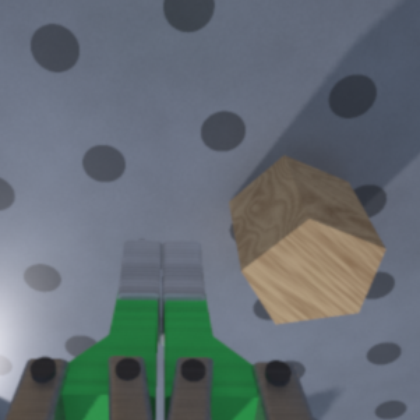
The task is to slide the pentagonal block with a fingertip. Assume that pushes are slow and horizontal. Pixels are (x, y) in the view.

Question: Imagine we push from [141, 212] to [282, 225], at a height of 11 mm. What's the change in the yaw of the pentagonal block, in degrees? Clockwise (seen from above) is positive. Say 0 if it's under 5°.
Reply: 0
